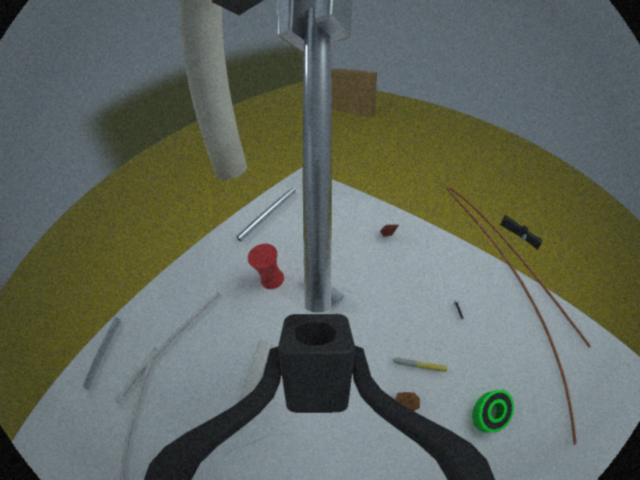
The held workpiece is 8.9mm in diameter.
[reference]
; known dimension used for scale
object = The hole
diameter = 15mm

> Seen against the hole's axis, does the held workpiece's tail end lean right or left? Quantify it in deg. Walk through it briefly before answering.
Leading end at (317, 306)
50 mm back along its center line: (317, 153)
If it were straight, that would be at (316, 153)
The difference has a component of 0.4 px right
At about 3.3 px/mm, that's 0.4 / 3.3 = 0.1 mm
Its tail end leans asin(0.1 / 50) = 0° that way
=> 0°

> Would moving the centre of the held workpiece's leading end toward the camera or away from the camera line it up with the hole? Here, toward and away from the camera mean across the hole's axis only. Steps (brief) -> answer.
Leading end at (317, 306), hole at (315, 333)
Gap along the axis ≈ 10.5 mm
Pushed straight in, it lands at (317, 331)
Its miss has a component of 2.1 px away from the camera
Scale that way ≈ 1.55 px/mm
Offset = 2.1 / 1.55 = 1.4 mm
=> Toward
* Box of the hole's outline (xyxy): [294, 322, 336, 345]
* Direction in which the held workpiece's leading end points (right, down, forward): [0.00, 0.98, 0.18]
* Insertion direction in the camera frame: [0.00, 0.98, 0.18]
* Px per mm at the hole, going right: 2.8
